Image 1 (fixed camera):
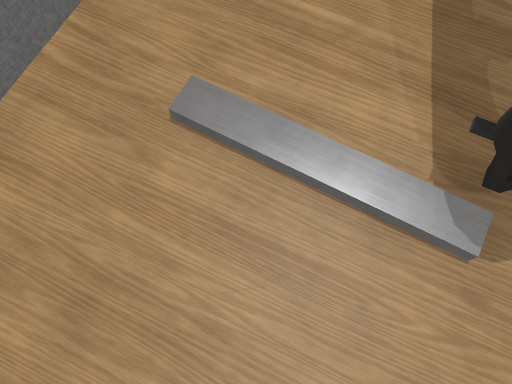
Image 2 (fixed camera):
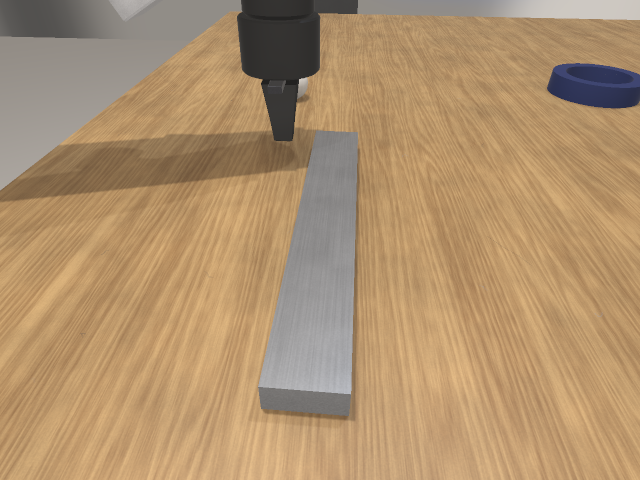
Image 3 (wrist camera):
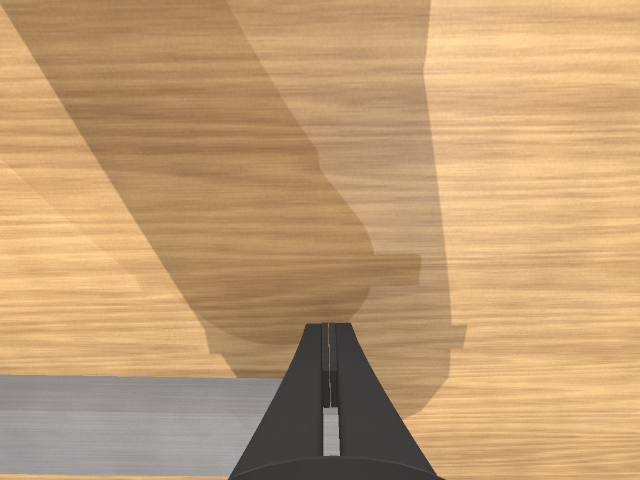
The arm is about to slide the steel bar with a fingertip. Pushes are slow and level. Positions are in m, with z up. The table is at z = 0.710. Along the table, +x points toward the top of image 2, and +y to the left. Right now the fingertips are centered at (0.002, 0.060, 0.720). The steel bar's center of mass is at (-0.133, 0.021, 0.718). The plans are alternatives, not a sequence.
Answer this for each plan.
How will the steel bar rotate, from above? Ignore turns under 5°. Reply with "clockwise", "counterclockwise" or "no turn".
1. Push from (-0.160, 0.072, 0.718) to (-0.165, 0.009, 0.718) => counterclockwise
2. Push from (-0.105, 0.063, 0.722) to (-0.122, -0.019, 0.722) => clockwise
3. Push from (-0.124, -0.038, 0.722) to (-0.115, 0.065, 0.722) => counterclockwise
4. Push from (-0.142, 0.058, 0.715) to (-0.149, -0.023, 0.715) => counterclockwise
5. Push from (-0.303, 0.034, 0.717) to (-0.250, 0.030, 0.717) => no turn
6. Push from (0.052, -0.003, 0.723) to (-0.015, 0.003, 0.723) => no turn
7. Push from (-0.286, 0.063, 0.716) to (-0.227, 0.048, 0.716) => no turn
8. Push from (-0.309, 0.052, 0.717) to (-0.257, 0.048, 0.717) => no turn
